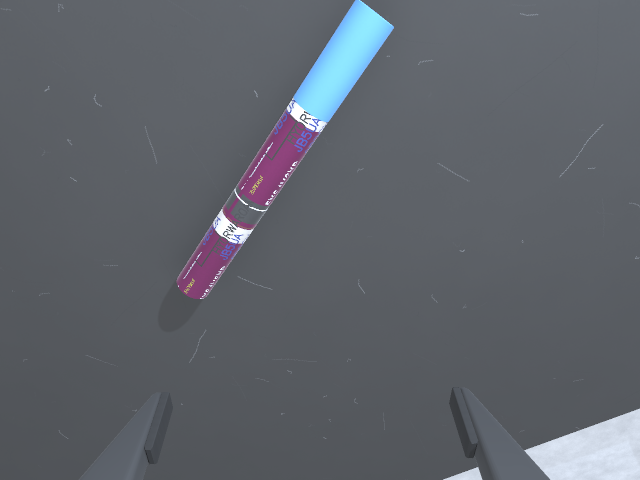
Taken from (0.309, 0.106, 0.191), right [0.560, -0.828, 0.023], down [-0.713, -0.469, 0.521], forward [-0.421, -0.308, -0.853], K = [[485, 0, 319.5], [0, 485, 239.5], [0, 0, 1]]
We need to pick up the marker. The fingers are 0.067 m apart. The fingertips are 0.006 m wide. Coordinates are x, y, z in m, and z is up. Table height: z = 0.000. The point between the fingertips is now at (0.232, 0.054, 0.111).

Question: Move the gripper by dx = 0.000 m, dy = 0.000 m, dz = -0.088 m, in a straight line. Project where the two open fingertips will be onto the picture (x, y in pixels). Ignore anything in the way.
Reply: (225, 219) and (394, 218)

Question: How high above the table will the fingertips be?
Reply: 0.023 m

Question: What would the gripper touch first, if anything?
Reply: Nothing

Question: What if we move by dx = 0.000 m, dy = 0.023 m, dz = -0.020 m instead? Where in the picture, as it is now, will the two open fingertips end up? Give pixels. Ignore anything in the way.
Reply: (108, 303) and (365, 300)

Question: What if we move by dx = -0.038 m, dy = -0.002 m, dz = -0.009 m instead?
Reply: (128, 451) and (359, 447)

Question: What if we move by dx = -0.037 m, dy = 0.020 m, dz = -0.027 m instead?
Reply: (81, 373) and (300, 370)

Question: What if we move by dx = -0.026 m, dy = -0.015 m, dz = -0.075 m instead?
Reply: (221, 300) and (386, 298)
